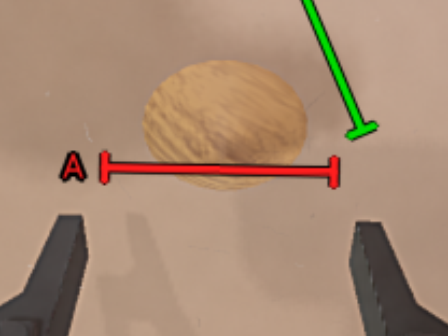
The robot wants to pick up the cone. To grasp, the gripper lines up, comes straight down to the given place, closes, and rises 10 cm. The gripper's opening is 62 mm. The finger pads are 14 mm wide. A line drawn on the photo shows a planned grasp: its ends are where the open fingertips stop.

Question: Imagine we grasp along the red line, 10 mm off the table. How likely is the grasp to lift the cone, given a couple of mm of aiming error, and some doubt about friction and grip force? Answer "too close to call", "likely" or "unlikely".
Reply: unlikely
